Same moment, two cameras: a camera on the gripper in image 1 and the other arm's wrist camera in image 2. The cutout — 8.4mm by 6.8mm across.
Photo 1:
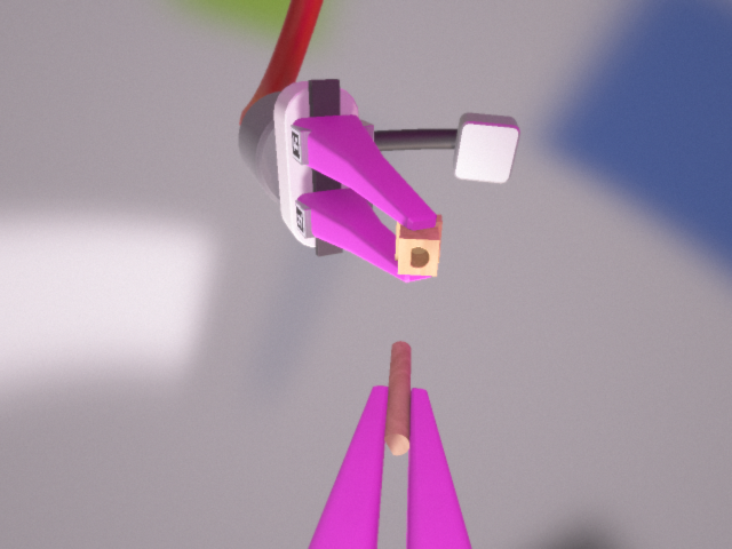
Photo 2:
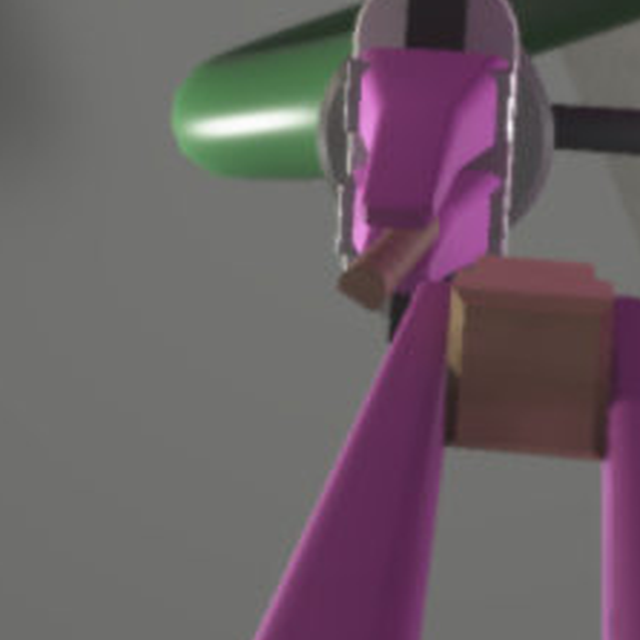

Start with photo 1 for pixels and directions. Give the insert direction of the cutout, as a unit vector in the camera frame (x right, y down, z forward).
[0.09, -0.46, 0.88]

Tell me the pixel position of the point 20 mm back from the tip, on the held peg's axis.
(399, 383)

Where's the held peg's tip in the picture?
(400, 350)

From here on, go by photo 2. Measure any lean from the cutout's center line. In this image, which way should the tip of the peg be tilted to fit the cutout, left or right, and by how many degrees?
Right, 4 degrees

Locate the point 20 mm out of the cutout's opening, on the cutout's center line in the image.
(534, 277)

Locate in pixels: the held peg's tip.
(361, 289)

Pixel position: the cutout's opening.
(531, 316)

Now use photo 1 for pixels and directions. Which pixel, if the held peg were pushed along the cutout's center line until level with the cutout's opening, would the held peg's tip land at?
(402, 314)

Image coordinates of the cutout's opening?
(418, 257)

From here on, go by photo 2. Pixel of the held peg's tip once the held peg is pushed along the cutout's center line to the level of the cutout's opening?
(333, 336)

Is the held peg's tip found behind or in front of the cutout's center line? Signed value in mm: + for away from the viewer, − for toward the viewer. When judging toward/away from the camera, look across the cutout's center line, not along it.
11.1

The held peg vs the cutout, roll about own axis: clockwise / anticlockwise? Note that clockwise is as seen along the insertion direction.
Anticlockwise

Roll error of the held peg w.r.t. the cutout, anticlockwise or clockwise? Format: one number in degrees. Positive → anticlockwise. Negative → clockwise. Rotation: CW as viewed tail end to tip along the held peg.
28

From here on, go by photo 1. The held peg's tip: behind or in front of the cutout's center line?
Behind

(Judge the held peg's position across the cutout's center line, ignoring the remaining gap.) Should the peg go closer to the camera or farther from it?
Closer

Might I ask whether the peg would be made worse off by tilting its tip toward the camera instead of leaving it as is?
No
